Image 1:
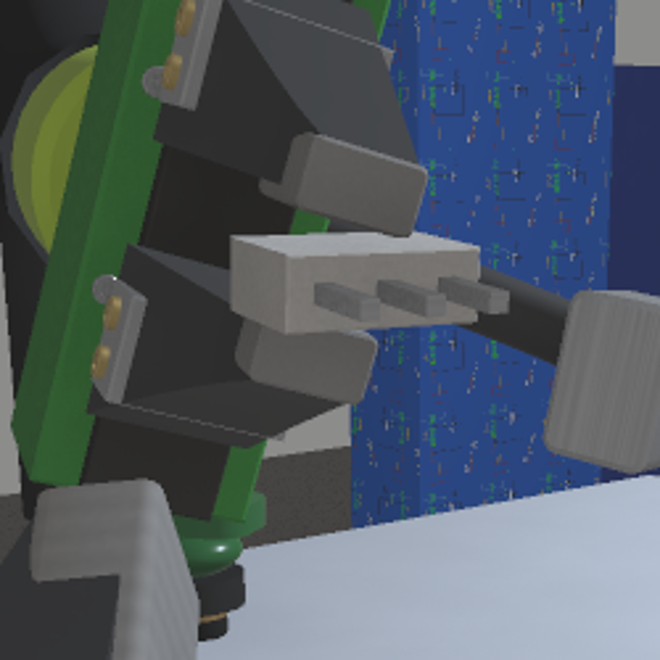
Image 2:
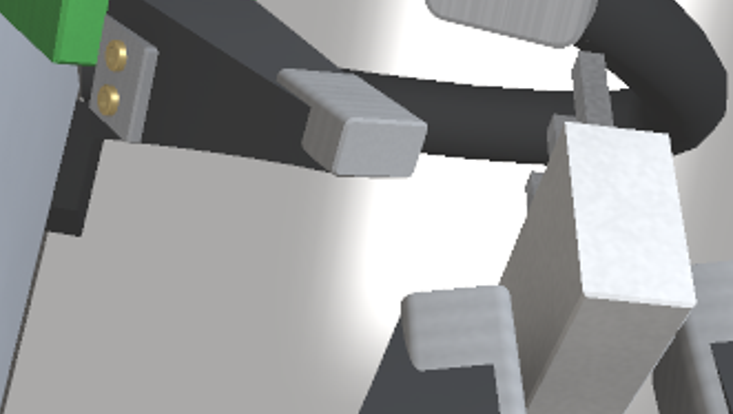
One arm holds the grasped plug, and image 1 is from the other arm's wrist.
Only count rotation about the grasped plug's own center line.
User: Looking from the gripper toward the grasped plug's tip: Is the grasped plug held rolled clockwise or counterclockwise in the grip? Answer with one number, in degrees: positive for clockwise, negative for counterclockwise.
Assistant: 15.6
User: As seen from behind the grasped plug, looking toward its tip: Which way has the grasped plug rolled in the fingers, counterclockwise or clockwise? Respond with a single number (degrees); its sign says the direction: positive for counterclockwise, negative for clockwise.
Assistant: -15.6
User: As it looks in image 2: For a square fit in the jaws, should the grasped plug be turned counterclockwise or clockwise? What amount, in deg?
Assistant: 15.6 degrees counterclockwise
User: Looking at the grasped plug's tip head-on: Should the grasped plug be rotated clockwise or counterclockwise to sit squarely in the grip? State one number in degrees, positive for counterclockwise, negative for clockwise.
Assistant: -15.6
